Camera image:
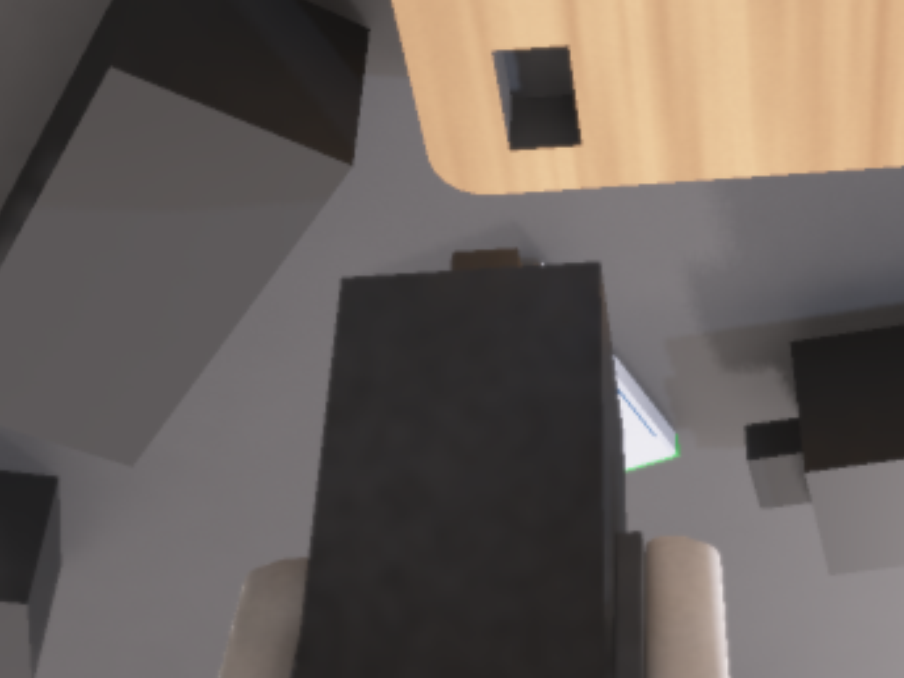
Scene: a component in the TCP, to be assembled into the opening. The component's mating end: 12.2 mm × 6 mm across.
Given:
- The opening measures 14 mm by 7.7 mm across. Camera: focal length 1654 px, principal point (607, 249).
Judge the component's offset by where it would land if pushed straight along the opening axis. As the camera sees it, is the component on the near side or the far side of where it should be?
the far side

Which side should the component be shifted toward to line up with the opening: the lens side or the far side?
the lens side

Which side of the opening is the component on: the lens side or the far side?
the far side

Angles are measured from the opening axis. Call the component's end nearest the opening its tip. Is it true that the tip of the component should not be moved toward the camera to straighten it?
Yes

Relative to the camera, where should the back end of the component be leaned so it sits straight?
Toward the camera

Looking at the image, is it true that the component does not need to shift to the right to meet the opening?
No

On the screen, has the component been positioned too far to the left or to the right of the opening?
It has been positioned too far to the left.

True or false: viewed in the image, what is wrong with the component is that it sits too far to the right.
False
